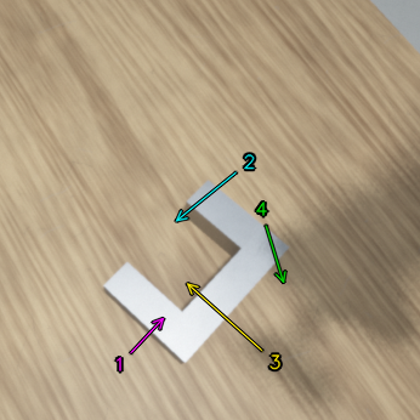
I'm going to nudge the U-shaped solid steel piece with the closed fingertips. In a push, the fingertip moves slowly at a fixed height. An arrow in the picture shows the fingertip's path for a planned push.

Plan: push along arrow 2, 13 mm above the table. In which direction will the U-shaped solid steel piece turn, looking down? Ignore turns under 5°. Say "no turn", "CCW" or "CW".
CCW
